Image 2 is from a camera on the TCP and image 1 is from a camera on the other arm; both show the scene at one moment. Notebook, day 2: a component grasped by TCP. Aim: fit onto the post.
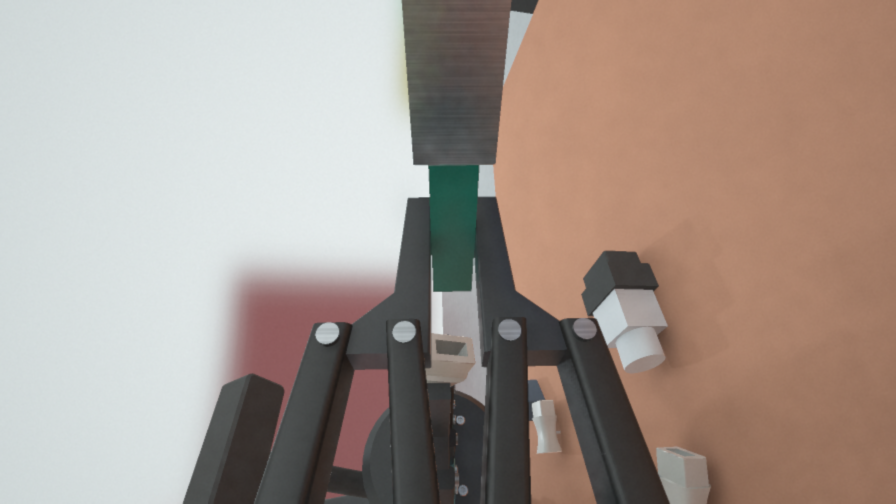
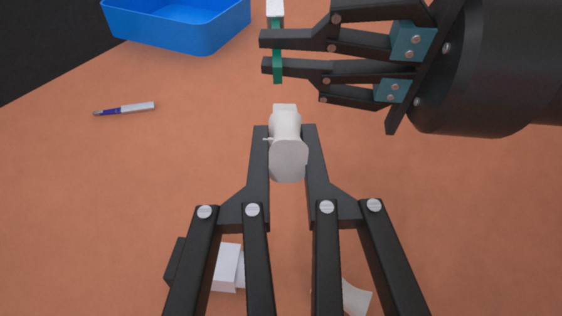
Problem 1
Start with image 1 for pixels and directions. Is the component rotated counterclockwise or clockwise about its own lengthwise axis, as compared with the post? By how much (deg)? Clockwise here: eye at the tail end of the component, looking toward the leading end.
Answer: 4° clockwise
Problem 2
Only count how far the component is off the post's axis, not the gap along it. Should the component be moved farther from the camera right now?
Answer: Yes
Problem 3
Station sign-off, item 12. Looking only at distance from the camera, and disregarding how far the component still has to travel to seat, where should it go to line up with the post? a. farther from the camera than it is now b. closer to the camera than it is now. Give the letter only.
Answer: a
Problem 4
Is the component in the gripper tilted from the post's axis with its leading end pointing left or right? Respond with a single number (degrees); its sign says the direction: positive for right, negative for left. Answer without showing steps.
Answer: 20
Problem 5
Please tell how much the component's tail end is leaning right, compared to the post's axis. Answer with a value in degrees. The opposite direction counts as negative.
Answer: -20
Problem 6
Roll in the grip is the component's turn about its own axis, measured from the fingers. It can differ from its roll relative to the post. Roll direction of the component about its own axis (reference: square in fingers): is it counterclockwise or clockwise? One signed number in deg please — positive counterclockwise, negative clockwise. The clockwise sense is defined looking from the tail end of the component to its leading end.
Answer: -4
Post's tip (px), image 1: (452, 284)
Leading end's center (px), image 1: (451, 348)
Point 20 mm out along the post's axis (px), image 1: (451, 324)
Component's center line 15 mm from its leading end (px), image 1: (437, 369)
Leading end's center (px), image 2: (283, 119)
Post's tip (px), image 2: (277, 76)
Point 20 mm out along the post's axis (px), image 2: (278, 103)
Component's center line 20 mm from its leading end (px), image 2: (286, 143)
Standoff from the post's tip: 30.8 mm
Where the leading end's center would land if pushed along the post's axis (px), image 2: (281, 75)
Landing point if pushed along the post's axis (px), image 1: (452, 290)
